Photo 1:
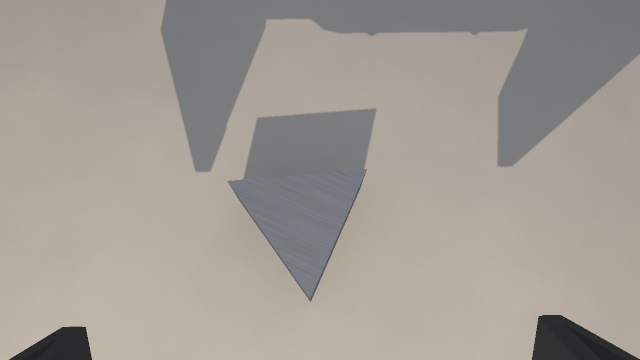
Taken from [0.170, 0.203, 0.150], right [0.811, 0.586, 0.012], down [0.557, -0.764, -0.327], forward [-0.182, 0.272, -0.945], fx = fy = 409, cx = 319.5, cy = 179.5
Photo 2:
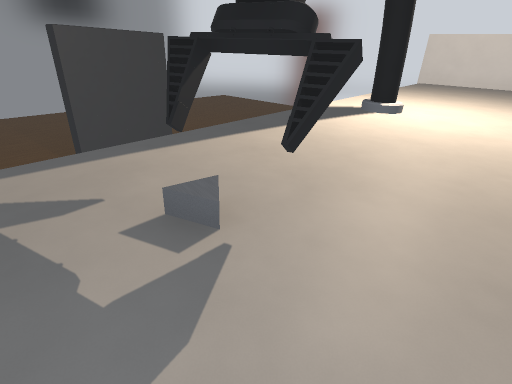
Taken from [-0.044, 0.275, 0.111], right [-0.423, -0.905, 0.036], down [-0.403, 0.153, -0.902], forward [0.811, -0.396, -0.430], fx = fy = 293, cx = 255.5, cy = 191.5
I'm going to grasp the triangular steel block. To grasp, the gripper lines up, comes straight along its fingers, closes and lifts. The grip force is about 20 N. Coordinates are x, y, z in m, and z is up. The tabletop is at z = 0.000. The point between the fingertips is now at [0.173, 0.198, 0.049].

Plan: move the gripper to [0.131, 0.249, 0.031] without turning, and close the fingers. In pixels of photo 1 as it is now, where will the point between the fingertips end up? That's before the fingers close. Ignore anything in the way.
[299, 126]

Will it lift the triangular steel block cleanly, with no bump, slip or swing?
No

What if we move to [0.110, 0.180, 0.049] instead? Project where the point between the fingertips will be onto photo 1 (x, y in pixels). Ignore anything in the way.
[62, 253]

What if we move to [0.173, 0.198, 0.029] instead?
[315, 346]

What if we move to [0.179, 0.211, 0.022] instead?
[356, 319]
